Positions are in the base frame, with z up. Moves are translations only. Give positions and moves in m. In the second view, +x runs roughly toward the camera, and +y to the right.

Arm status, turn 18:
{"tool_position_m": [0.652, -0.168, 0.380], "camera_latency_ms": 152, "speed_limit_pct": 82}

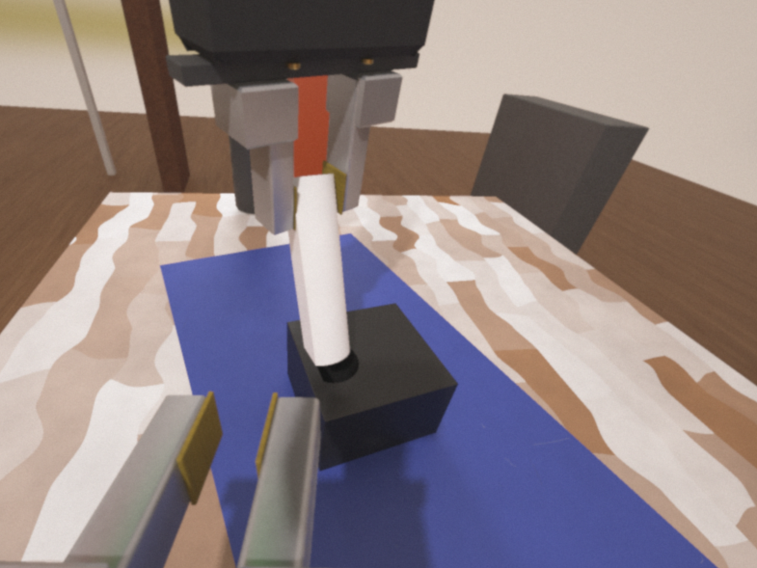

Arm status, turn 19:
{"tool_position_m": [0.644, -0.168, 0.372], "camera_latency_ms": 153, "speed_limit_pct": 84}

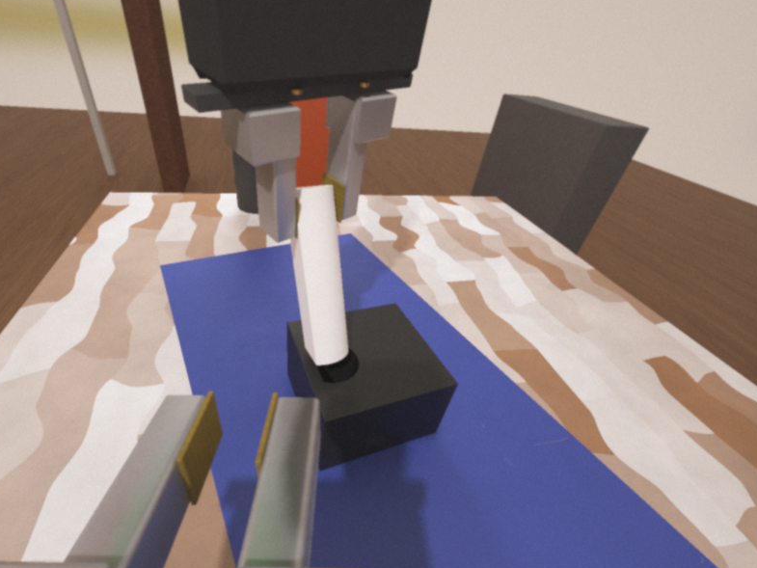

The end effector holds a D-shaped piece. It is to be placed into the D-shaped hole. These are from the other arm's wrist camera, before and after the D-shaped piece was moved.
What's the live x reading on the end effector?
0.644 m
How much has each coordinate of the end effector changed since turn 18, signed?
[-0.008, 0.000, -0.008]
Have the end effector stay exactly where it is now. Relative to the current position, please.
[0.000, 0.000, 0.000]
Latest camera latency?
153 ms
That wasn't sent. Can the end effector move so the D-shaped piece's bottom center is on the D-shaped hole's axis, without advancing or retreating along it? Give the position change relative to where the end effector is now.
[0.000, 0.006, 0.000]
